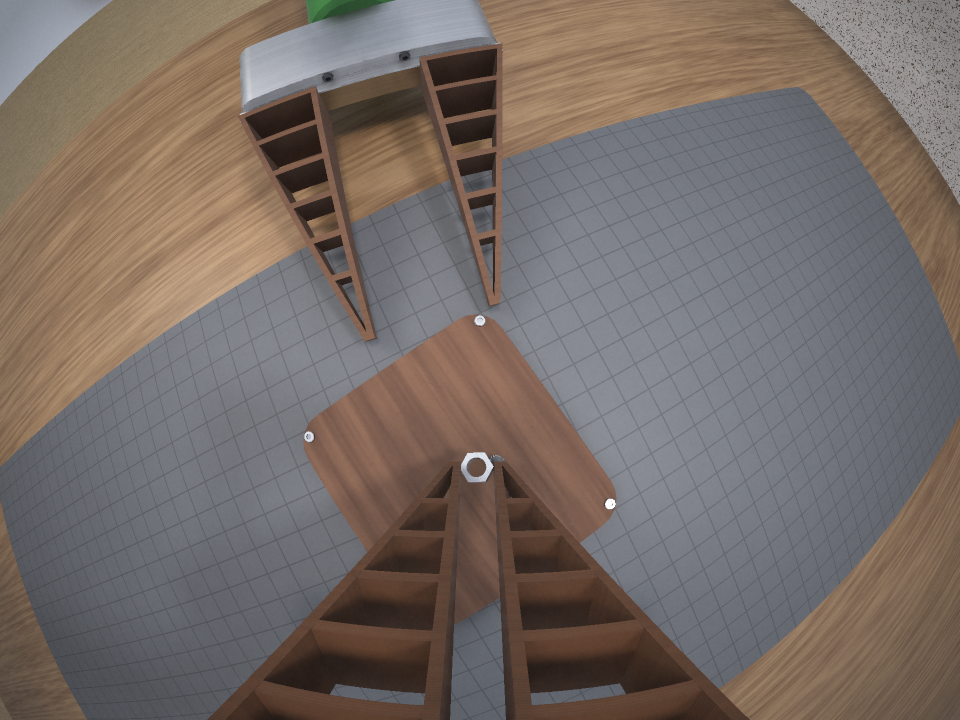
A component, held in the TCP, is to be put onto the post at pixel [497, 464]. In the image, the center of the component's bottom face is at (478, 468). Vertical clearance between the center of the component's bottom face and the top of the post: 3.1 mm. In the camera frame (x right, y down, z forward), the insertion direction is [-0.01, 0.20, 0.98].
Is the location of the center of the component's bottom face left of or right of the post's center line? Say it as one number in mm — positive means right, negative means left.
-6.4
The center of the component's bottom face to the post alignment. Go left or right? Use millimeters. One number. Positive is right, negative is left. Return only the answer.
6.4
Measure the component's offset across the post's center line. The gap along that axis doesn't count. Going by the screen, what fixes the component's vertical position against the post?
Bring it higher
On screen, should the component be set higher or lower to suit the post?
higher
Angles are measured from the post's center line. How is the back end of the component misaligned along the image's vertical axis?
Tilted up
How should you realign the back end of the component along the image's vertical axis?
Tilt it down
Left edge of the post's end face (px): (488, 464)
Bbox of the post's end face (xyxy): [488, 455, 505, 472]
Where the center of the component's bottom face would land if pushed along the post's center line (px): (478, 468)
